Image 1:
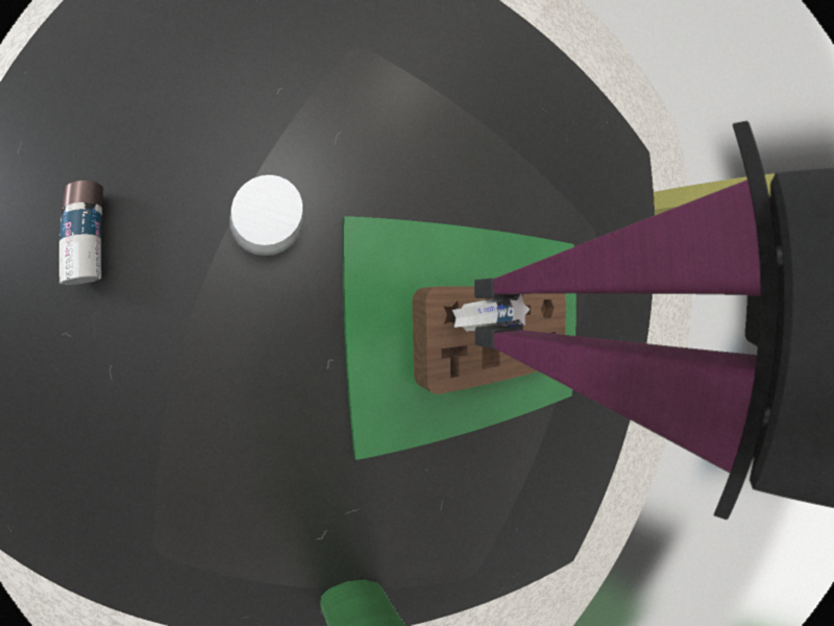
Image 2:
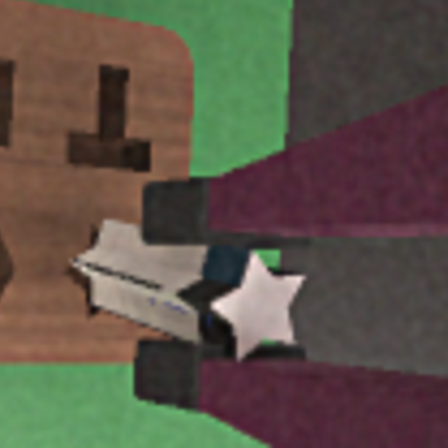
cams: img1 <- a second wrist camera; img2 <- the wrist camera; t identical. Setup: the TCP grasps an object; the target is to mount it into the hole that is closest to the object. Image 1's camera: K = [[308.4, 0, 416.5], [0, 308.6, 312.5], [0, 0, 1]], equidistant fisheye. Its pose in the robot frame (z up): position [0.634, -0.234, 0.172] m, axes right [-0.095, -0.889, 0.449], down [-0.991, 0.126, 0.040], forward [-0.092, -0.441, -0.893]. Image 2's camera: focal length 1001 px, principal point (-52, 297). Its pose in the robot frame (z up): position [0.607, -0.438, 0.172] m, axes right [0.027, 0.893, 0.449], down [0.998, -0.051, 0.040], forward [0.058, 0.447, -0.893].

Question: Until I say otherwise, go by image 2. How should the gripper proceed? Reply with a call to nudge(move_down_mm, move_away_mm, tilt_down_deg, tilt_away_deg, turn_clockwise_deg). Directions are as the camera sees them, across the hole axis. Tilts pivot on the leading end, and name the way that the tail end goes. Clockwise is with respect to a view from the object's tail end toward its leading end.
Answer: nudge(1.9, 2.1, -8, 7, 0)
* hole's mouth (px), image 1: (454, 314)
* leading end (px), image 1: (462, 318)
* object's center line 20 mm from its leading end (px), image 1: (487, 314)
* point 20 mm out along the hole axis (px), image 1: (475, 316)
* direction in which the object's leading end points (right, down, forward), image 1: [-0.54, 0.10, 0.84]
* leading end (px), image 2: (111, 263)
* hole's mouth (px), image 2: (104, 273)
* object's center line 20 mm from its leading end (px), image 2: (173, 282)
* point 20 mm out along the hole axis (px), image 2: (176, 276)
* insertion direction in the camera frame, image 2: [-0.45, -0.04, 0.89]
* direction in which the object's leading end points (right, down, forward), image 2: [-0.33, -0.17, 0.93]
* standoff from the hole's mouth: 5 mm
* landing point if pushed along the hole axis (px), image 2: (95, 263)
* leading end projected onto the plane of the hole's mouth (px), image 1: (457, 317)
